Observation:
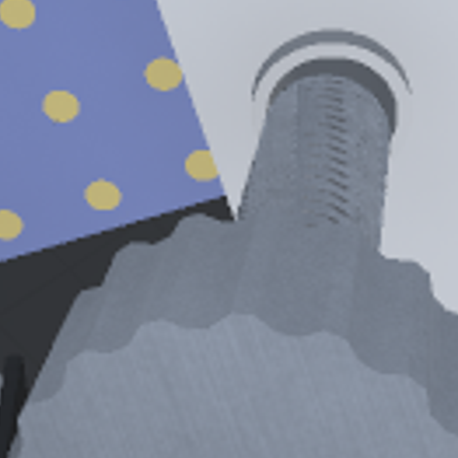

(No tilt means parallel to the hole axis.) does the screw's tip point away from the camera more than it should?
yes
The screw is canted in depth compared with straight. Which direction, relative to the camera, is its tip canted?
Away from the camera
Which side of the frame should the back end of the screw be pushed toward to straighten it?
Right
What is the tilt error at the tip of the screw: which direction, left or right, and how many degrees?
Right, 6°
